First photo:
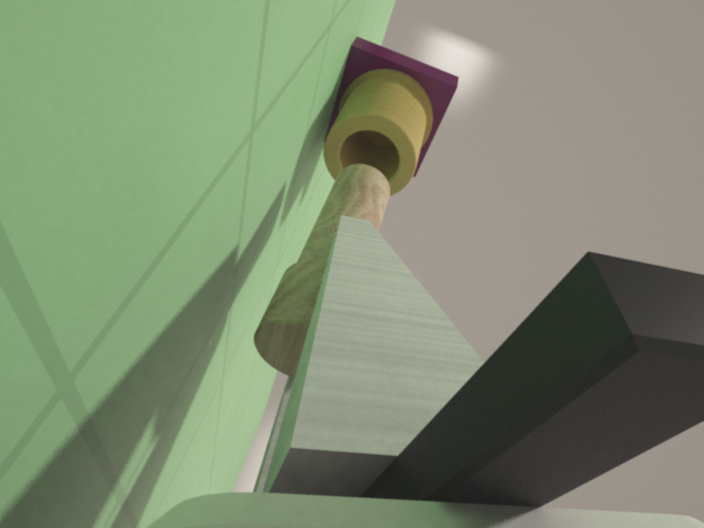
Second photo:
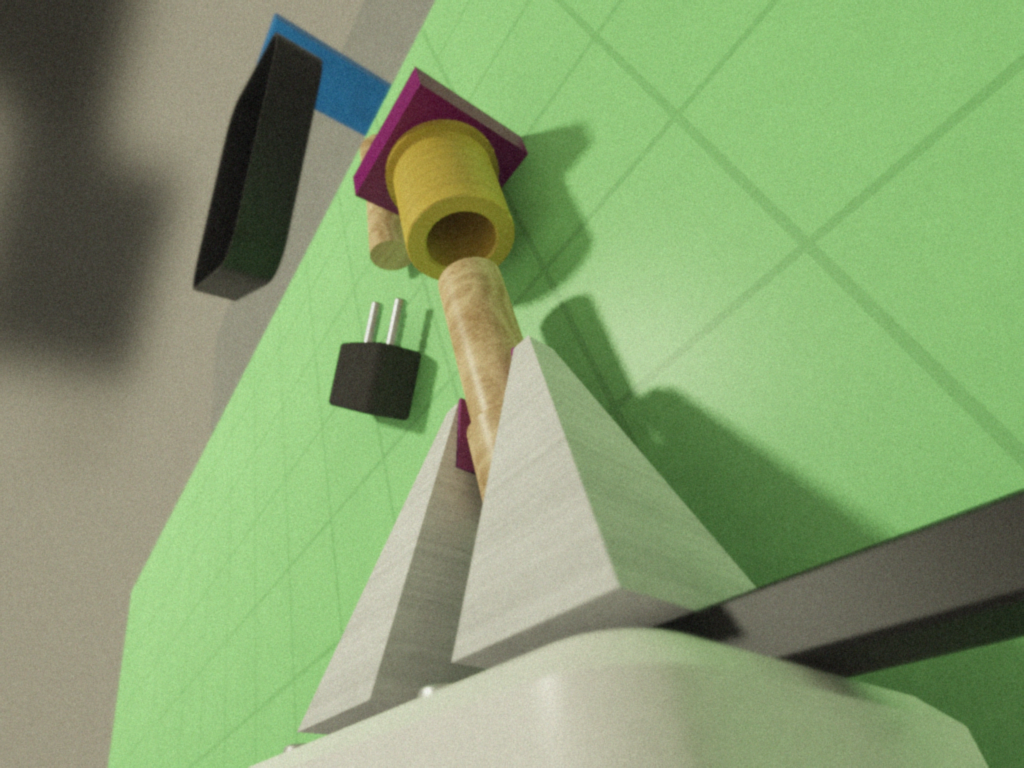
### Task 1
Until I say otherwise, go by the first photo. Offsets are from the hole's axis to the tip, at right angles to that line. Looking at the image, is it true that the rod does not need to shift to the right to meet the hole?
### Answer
Yes
